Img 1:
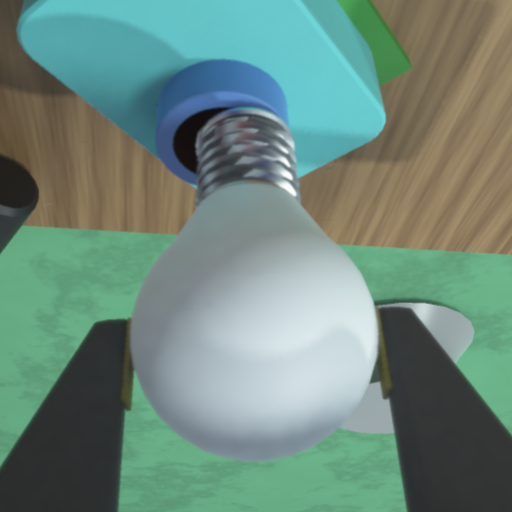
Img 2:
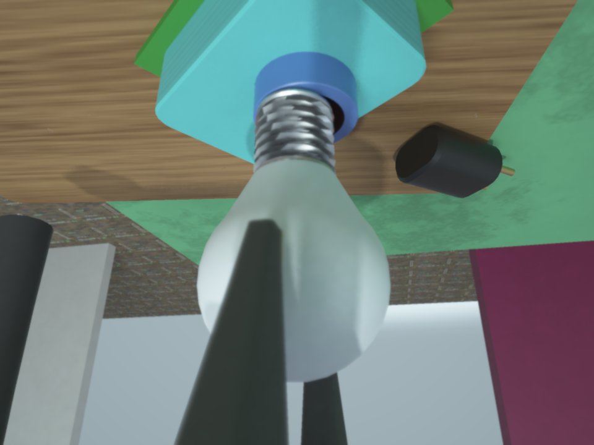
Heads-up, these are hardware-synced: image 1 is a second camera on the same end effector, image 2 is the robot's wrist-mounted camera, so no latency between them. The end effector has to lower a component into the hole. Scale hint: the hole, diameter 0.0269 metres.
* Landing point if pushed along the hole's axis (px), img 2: [294, 110]
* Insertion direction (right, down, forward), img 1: [-0.04, -0.83, 0.56]
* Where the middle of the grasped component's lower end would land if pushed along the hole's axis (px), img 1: [245, 138]
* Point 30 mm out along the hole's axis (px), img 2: [306, 197]
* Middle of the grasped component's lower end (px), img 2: [294, 113]
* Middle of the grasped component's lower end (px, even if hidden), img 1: [245, 142]
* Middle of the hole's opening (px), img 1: [223, 145]
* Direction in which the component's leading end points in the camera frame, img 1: [-0.04, -0.83, 0.56]
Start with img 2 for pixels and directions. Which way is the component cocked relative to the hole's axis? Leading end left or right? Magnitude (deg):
0°
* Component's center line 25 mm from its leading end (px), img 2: [294, 179]
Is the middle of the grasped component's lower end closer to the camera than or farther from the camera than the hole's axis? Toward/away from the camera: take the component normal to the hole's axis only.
Closer
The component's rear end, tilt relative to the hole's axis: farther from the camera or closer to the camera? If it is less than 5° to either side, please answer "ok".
ok
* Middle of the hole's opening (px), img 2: [305, 119]
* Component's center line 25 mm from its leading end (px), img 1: [248, 216]
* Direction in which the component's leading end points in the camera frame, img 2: [0.00, -0.92, 0.40]
